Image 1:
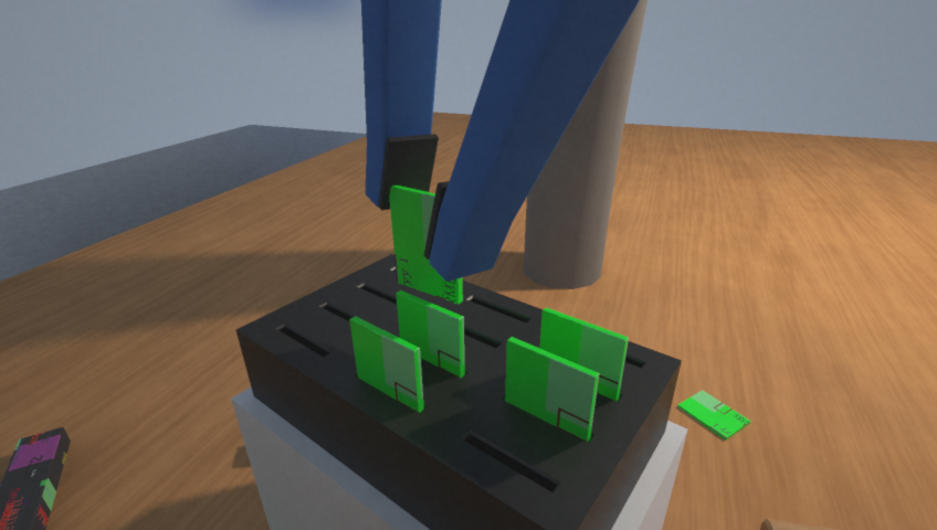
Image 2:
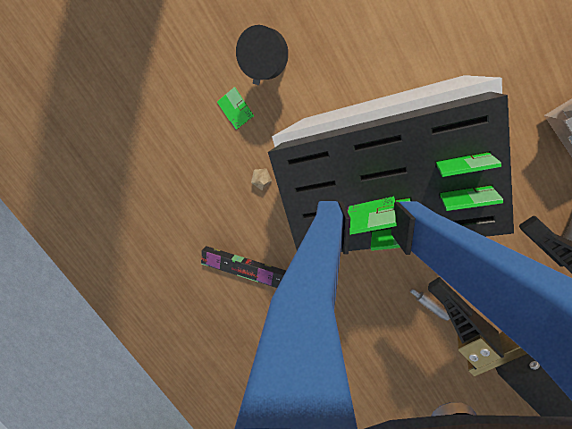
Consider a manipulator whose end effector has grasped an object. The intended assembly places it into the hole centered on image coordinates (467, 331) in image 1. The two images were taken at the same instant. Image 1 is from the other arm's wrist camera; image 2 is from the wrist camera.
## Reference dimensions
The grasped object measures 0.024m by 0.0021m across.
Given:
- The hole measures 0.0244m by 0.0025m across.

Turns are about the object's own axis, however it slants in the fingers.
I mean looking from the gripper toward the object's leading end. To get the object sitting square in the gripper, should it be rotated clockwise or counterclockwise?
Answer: Clockwise

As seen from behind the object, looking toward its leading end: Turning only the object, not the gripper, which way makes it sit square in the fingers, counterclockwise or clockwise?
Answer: Clockwise
